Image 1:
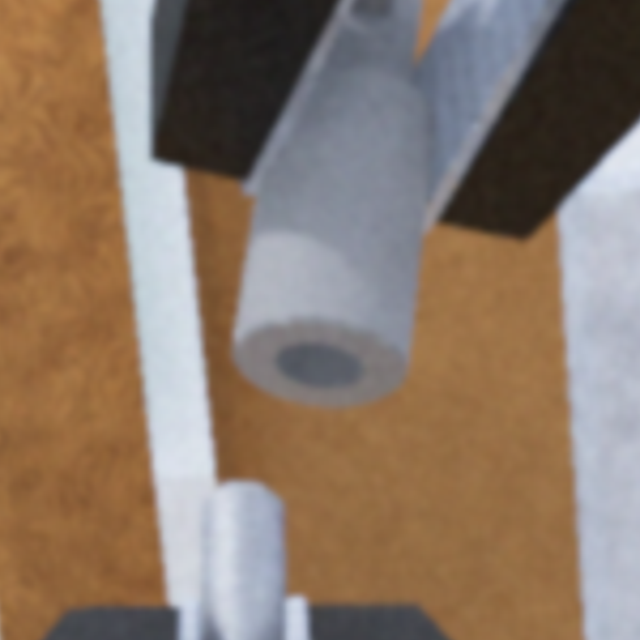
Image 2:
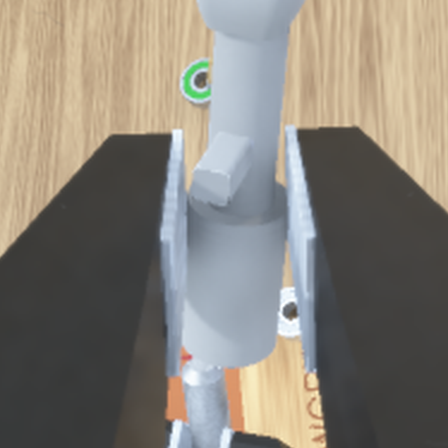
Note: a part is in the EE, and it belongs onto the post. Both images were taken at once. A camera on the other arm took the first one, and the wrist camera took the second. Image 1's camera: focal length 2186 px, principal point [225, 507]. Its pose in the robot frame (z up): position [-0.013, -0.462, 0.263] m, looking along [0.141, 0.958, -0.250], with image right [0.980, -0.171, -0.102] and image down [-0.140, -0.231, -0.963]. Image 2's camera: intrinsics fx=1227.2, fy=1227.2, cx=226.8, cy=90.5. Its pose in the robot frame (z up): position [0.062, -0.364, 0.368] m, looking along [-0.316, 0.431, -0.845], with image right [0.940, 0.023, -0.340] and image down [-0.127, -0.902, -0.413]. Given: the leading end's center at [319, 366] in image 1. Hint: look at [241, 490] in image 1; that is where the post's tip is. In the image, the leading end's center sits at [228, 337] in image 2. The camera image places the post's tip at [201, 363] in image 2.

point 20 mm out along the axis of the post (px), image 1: [238, 213]
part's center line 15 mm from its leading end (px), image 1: [345, 170]
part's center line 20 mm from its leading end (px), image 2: [239, 191]
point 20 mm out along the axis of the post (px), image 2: [182, 229]
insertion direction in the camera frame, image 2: [0.10, 0.87, 0.49]
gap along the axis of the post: 7.3 mm
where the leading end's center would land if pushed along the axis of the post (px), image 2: [234, 385]
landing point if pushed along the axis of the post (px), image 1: [322, 472]

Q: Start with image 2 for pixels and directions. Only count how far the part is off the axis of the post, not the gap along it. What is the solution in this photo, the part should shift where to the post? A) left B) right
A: A

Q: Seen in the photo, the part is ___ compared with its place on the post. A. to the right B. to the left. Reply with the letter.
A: A

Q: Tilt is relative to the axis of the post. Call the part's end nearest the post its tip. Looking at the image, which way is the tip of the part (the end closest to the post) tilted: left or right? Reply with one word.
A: left

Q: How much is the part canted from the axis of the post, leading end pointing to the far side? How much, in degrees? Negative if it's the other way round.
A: 0

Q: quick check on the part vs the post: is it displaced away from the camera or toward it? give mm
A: toward the camera, 4.5 mm

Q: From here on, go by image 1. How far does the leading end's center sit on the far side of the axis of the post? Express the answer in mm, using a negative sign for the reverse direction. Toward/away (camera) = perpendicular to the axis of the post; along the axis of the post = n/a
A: -2.6
